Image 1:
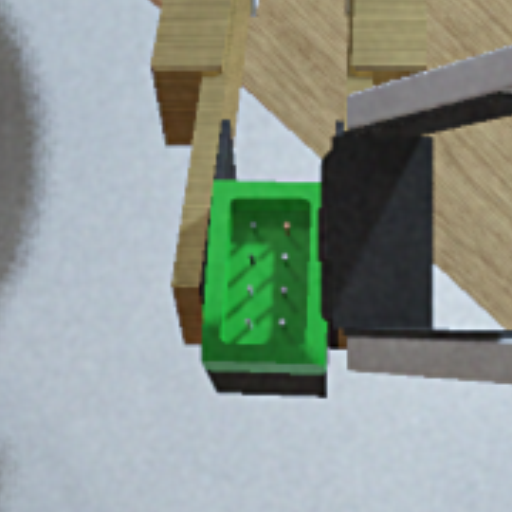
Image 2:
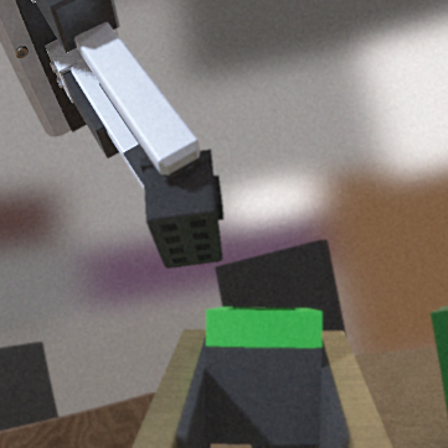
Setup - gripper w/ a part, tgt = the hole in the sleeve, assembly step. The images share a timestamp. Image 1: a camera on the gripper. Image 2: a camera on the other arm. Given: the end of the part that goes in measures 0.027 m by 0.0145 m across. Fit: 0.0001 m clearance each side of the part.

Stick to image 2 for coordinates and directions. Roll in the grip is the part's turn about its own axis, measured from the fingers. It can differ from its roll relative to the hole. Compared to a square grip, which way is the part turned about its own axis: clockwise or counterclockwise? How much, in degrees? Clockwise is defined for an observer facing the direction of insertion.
0 degrees
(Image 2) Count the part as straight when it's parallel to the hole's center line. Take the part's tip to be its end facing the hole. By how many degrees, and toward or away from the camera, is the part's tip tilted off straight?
18 degrees, toward the camera.
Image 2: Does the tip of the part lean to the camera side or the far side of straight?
It leans to the camera side, by 18°.
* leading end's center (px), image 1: (365, 238)
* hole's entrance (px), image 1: (266, 269)
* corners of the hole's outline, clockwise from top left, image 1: (229, 197), (312, 198), (305, 345), (219, 343)
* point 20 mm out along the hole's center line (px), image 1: (257, 227)
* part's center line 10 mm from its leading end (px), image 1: (377, 234)
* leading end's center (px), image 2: (188, 243)
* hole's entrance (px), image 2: (264, 309)
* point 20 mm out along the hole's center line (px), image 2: (265, 218)
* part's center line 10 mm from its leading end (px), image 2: (184, 203)
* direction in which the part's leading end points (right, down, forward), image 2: [0.18, 0.89, -0.42]
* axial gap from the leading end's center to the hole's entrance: 13.9 mm
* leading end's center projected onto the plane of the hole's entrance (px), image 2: (186, 307)
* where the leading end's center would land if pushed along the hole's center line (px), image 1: (363, 268)
